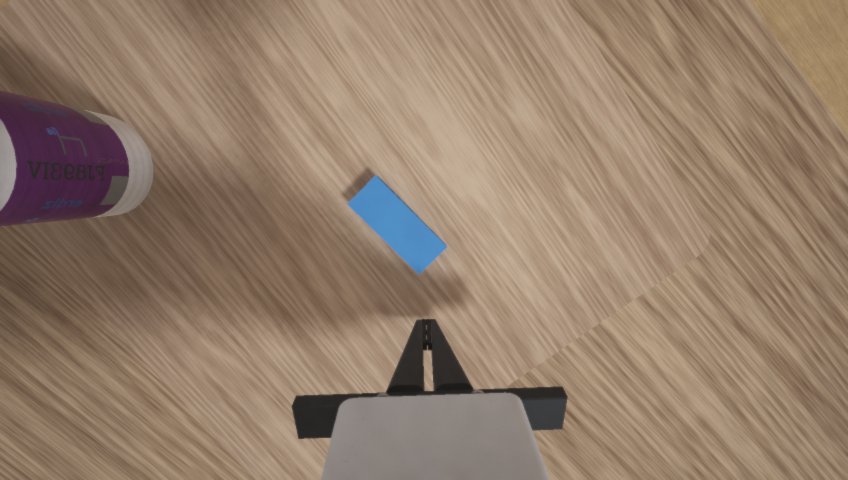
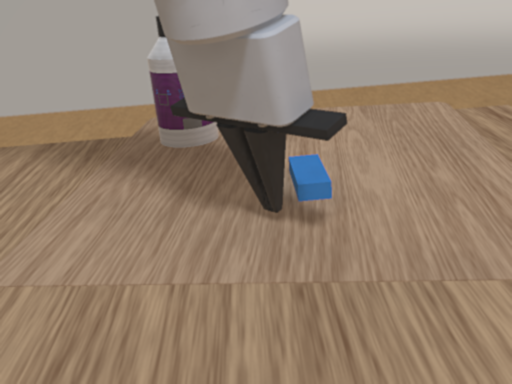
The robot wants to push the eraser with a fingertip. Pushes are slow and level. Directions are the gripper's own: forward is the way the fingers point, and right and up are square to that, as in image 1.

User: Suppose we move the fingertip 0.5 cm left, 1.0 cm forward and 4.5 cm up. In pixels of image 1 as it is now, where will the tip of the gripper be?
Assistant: (413, 236)

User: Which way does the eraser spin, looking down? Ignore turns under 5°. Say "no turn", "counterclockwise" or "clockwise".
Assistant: counterclockwise

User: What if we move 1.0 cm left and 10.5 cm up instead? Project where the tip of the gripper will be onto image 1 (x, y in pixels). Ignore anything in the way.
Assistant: (396, 113)

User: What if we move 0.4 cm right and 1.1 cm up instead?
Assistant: (434, 303)
